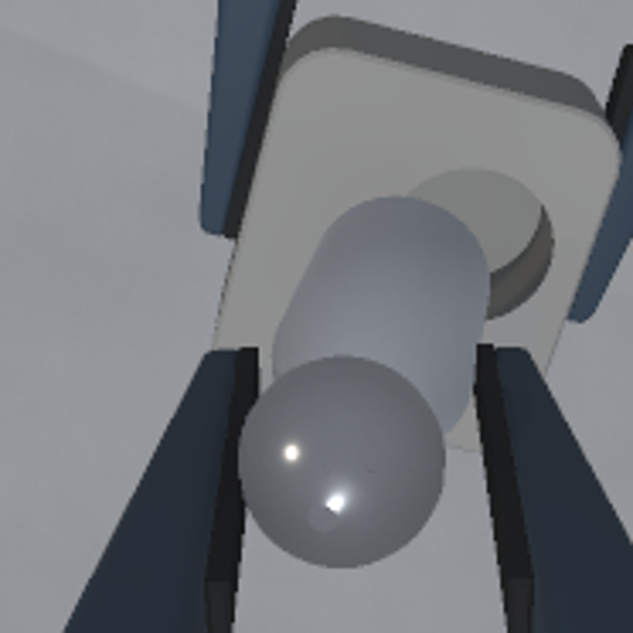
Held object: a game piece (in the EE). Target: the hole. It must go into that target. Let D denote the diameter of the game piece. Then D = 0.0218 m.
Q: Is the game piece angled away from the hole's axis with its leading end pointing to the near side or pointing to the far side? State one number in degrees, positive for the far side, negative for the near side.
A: 2.9

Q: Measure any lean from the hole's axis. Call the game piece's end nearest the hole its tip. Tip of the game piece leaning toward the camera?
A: No

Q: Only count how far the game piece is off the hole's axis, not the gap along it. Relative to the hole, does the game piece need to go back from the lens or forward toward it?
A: Back from the lens, 3.1 mm.

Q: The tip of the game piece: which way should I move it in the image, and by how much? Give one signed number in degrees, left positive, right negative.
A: 8.9°

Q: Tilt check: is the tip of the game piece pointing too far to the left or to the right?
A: right
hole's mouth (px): (469,247)
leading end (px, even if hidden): (401,278)
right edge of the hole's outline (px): (553,237)
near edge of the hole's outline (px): (460,168)
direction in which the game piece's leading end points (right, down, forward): [0.16, -0.35, 0.93]
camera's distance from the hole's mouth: 18.6 cm
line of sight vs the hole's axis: 24.9°
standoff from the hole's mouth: 13.3 mm
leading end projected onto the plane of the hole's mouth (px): (398,234)
